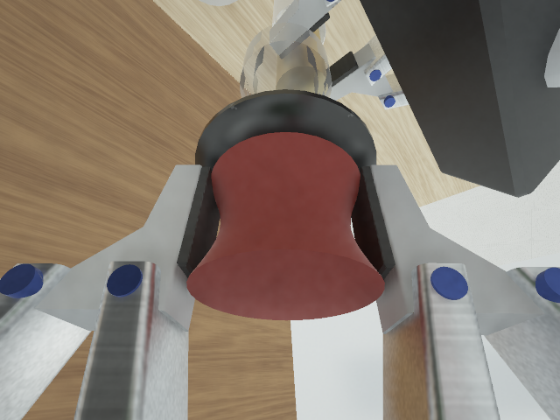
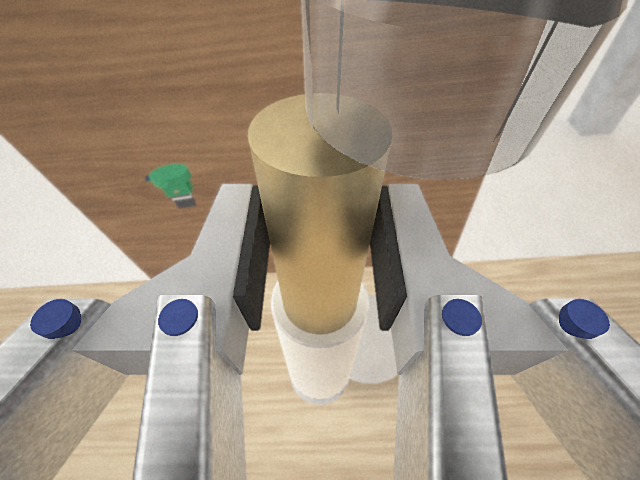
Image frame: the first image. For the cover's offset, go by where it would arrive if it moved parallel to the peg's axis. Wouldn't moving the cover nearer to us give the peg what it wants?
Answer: No
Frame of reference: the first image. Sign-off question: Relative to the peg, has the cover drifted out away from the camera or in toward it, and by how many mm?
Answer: In toward the camera, 11 mm
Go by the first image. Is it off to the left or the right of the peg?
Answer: left
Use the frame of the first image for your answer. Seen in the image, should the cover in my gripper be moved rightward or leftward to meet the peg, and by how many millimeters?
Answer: Rightward, 6 mm
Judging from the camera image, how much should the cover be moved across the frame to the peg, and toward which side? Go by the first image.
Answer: 6 mm toward the right
